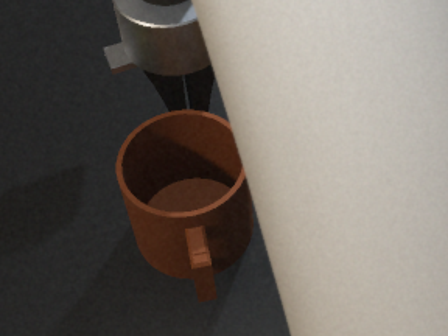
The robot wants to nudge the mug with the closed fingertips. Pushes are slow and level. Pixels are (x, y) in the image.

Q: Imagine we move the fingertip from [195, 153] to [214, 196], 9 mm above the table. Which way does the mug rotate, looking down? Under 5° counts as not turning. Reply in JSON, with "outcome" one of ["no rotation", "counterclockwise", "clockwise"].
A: {"outcome": "clockwise"}
